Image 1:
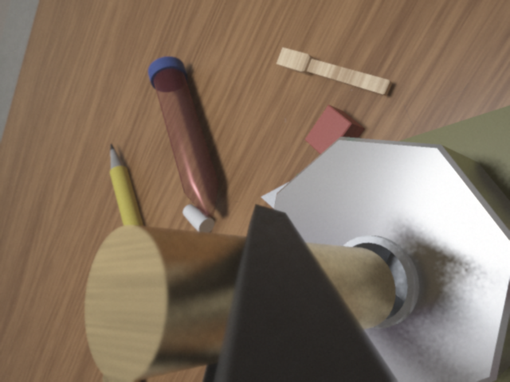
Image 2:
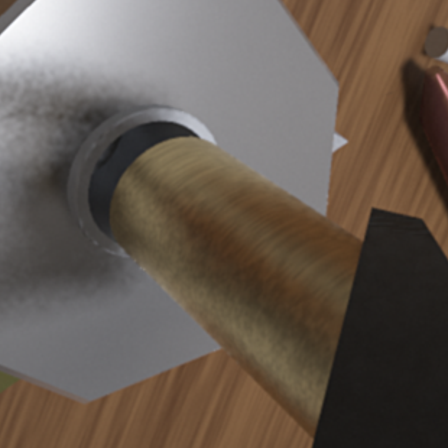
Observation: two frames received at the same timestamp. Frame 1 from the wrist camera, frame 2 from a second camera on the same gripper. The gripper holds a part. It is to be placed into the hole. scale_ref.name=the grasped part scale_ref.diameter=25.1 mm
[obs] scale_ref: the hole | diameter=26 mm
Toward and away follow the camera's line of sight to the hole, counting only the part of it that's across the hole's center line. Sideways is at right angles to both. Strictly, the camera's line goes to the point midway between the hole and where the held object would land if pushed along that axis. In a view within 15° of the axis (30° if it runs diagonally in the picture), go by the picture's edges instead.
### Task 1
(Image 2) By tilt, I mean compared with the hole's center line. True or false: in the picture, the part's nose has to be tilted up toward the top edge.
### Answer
False

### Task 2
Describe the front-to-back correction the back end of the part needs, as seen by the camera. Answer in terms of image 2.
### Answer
Leaning toward the camera

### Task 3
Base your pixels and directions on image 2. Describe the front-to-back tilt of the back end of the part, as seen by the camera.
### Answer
Leaning away from the camera

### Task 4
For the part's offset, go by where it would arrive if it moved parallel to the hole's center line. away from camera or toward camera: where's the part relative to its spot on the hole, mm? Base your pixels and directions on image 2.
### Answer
toward camera, 1 mm

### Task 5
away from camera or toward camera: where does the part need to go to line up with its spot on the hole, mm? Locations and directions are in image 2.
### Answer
away from camera, 1 mm
